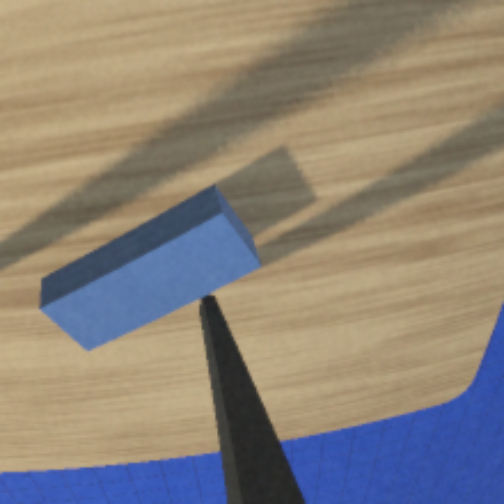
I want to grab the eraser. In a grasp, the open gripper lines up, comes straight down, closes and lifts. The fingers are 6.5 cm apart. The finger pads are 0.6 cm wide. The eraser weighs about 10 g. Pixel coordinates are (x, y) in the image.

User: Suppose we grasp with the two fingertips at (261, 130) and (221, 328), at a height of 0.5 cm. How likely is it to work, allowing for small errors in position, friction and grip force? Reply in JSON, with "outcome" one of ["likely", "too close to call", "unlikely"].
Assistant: {"outcome": "unlikely"}
